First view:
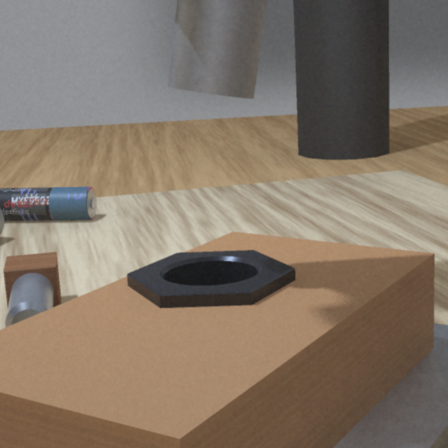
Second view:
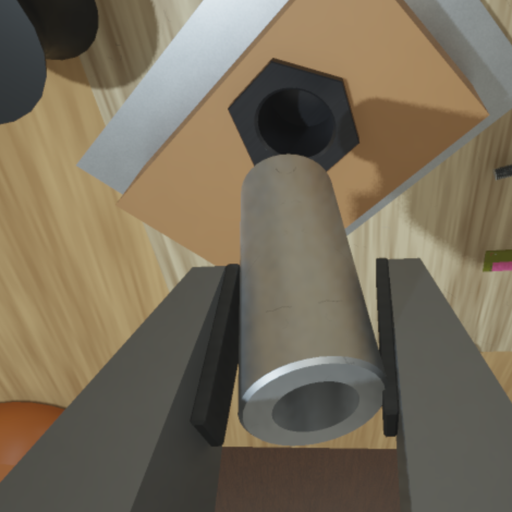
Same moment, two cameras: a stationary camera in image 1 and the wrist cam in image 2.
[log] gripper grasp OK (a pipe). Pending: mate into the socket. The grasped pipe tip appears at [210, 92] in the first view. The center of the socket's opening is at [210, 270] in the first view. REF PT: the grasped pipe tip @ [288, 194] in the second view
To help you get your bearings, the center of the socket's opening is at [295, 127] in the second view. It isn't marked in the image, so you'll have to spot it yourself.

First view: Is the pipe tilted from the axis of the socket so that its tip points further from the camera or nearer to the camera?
nearer
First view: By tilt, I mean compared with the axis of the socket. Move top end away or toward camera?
toward
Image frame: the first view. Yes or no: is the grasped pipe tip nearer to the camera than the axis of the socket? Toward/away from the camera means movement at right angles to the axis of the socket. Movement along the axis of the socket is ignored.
no
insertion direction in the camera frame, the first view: [0.04, 0.97, 0.23]
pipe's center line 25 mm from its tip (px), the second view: [296, 260]
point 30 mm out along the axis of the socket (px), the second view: [284, 173]
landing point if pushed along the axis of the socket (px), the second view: [304, 116]
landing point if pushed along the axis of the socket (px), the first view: [219, 265]
